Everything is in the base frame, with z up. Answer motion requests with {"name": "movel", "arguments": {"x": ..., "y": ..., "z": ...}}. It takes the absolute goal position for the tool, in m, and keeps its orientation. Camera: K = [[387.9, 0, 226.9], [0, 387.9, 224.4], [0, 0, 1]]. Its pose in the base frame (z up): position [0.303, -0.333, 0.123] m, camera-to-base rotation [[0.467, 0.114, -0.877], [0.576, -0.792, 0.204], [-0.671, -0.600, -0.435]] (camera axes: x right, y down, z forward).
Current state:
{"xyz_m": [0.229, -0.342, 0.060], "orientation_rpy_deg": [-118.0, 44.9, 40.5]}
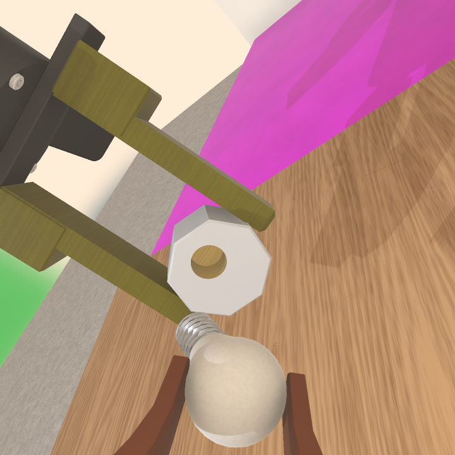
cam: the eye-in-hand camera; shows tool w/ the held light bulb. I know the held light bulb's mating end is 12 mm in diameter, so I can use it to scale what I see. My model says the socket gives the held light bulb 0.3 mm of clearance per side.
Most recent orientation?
[-118.0, 44.9, 40.5]

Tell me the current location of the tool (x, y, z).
[0.229, -0.342, 0.060]

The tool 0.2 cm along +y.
{"name": "movel", "arguments": {"x": 0.229, "y": -0.340, "z": 0.060}}
